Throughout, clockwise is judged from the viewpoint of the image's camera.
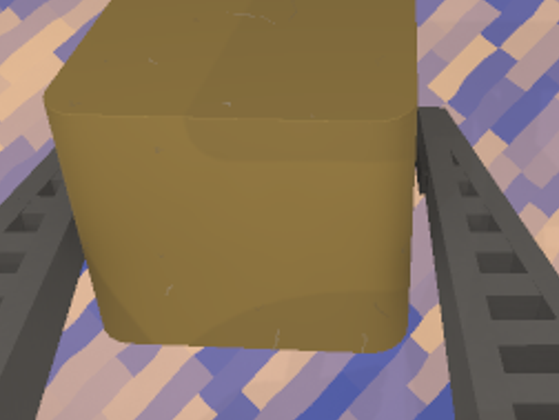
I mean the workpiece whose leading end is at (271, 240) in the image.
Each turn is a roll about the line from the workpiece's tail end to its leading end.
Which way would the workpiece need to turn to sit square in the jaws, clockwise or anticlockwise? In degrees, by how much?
5° anticlockwise
